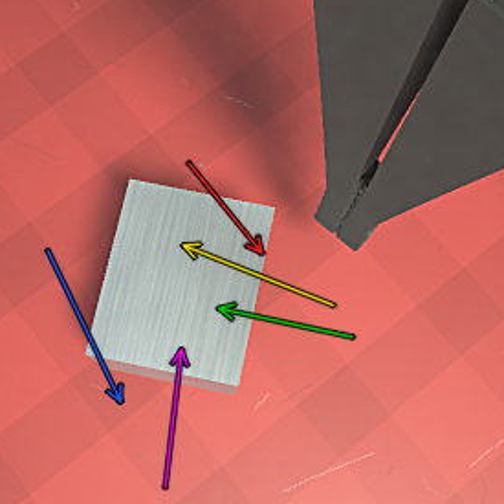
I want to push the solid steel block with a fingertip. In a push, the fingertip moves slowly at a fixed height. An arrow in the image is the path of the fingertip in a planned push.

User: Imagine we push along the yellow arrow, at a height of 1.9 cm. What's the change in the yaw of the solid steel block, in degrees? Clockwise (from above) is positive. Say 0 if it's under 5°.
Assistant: -43
